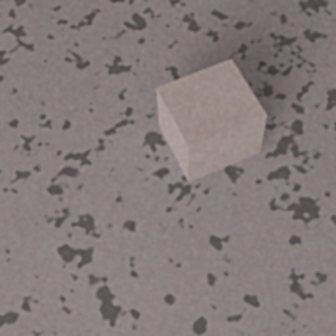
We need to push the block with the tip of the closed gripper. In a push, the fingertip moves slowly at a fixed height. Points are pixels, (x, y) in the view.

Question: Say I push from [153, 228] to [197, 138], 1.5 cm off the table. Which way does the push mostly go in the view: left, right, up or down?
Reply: up

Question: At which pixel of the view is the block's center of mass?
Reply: [210, 121]

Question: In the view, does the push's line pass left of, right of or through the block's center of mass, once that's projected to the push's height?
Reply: Through it

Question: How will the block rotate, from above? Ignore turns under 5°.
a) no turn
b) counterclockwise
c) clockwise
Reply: a
